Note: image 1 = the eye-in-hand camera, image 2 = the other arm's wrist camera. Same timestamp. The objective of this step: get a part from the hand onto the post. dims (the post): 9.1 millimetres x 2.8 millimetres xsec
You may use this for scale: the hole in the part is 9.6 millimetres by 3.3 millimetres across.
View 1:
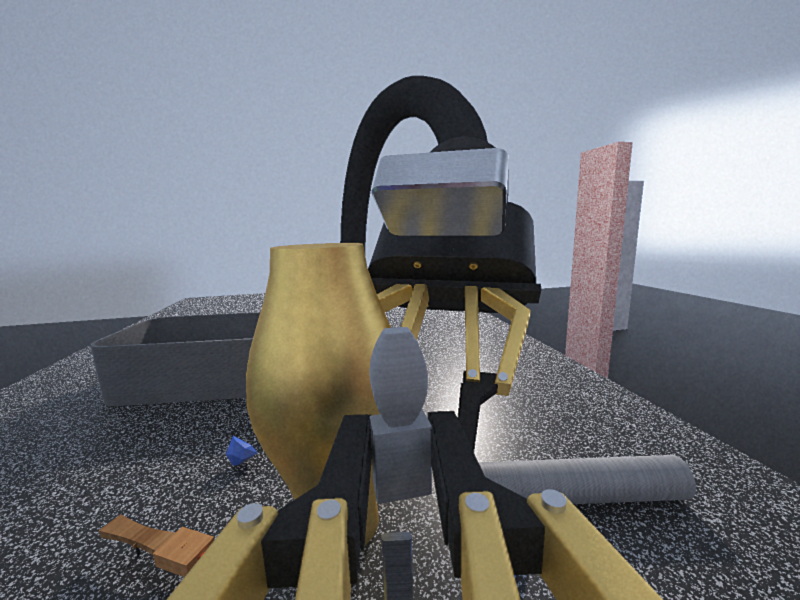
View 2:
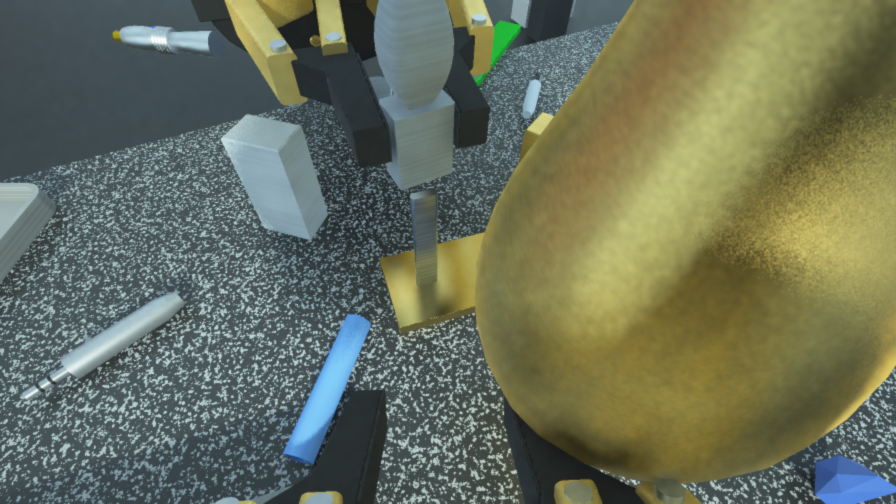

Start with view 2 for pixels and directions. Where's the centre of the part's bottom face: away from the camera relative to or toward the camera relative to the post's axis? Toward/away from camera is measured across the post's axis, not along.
toward
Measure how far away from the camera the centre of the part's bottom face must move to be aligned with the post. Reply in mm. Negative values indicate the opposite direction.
4.5
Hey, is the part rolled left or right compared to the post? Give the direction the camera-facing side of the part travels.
right
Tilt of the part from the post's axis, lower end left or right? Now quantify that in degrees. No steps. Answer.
0.0°
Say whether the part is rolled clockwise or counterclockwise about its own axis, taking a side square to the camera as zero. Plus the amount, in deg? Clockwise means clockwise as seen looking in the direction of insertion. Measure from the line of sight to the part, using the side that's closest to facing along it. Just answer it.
counterclockwise, 24.6°
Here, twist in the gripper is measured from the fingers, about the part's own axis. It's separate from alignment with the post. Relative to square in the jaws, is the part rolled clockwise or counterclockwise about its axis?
counterclockwise
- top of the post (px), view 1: (396, 536)
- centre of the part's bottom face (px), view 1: (401, 487)
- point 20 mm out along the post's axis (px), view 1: (394, 478)
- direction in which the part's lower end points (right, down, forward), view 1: [0.03, 0.98, 0.21]
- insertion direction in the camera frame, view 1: [0.03, 0.98, 0.21]
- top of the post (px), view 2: (423, 194)
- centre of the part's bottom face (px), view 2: (419, 171)
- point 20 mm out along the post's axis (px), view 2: (422, 142)
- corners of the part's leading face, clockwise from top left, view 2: (386, 169), (436, 153), (453, 173), (401, 191)
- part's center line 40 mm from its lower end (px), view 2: (413, 25)
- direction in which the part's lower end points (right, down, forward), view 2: [-0.02, 0.62, 0.79]
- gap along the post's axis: 13.3 mm
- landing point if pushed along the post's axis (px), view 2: (421, 204)
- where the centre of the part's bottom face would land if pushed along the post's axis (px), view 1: (403, 524)
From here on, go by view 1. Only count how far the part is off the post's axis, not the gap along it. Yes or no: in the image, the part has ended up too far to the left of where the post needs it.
No
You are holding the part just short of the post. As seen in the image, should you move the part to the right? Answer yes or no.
No
